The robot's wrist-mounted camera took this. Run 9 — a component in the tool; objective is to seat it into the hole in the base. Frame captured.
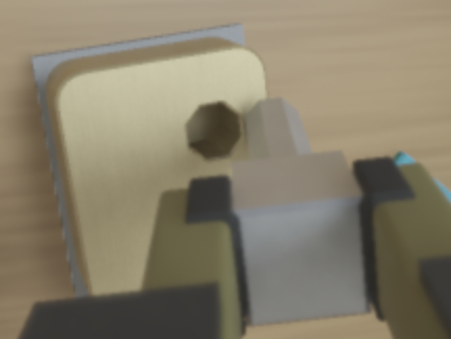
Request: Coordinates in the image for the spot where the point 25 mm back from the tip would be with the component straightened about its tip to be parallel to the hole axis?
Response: [311, 146]

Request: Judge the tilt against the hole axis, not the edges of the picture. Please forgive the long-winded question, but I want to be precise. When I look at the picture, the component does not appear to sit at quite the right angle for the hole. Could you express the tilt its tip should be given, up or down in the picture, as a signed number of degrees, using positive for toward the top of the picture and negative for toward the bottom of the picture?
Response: -2°

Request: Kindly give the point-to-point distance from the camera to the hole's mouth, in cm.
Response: 22.1 cm

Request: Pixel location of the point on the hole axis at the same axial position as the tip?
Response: [217, 133]

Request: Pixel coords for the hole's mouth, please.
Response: [214, 131]

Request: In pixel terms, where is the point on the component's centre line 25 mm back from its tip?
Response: [278, 151]

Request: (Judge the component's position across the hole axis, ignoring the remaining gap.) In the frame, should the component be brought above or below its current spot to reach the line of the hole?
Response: Below

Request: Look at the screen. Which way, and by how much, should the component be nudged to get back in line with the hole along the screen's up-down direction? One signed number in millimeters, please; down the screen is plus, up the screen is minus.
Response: +1 mm

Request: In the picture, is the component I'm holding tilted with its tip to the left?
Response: No

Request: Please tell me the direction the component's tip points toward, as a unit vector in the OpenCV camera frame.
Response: [-0.03, -0.30, 0.95]

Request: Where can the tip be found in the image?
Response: [272, 124]
